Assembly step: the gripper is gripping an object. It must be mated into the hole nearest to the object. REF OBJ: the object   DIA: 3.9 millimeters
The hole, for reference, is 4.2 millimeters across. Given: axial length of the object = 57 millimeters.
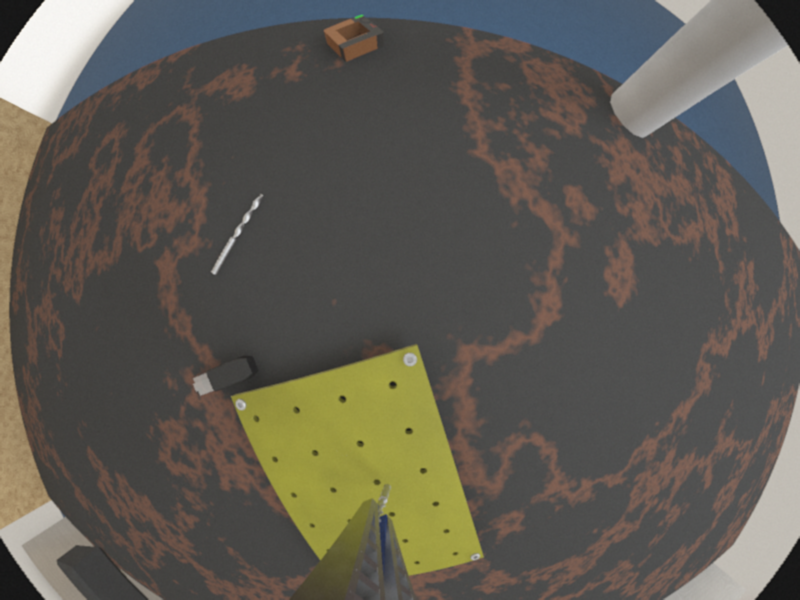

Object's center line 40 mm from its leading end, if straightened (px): (383, 537)
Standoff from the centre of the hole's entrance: 6.3 mm
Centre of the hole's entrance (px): (376, 482)
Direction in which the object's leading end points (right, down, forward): [0.04, 0.37, 0.93]
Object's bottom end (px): (387, 486)
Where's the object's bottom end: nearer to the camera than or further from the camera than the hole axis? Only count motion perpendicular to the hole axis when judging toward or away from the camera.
Nearer
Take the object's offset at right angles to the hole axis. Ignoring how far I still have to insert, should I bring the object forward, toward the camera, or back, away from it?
I should bring it back.
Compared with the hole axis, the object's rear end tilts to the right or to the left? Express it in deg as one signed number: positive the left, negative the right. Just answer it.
4
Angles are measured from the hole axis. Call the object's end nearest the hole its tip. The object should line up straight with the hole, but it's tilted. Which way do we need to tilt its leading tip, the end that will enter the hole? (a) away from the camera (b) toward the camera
b
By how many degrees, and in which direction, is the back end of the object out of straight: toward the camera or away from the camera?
21°, toward the camera
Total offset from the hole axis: 6.4 mm
